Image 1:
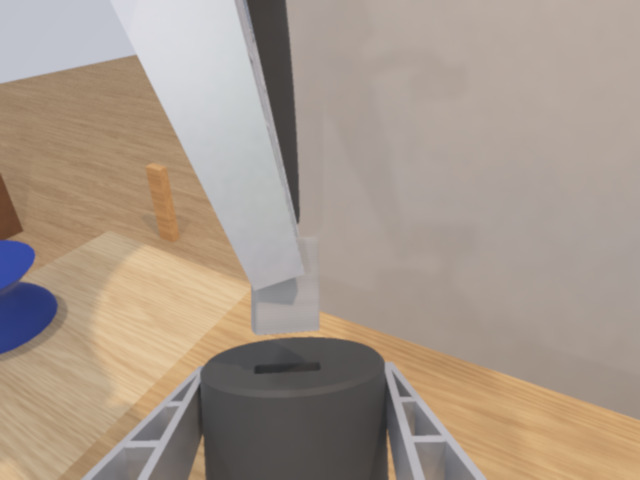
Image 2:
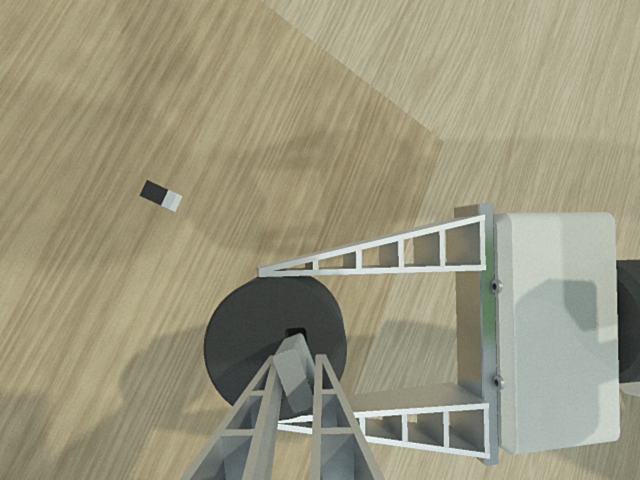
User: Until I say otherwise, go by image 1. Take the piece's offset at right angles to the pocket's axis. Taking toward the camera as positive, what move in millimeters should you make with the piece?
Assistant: -2 mm

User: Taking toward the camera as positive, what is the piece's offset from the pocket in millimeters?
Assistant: 2 mm

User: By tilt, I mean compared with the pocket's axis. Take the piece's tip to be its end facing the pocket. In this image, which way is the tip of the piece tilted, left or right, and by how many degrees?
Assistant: Left, 2 degrees

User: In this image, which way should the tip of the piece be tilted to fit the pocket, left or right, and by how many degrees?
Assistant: Right, 2 degrees

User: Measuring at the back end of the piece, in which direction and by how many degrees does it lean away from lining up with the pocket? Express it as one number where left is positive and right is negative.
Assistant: -2°
